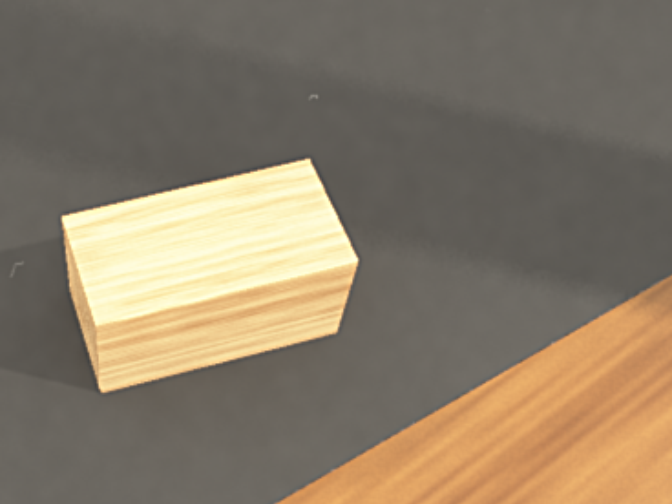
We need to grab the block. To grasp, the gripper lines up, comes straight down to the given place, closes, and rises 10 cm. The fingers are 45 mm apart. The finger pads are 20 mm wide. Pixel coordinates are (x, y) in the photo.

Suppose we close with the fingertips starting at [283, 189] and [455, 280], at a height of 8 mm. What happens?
It slips out as the fingers close.
